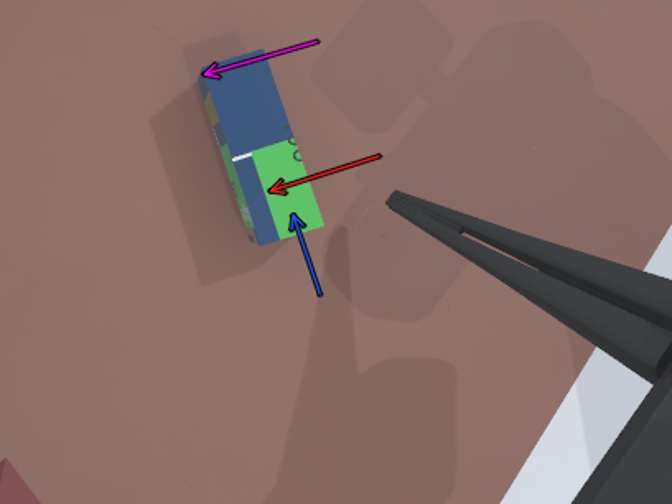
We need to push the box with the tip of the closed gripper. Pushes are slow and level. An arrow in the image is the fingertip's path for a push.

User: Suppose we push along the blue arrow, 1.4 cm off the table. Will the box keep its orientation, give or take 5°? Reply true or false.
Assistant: true
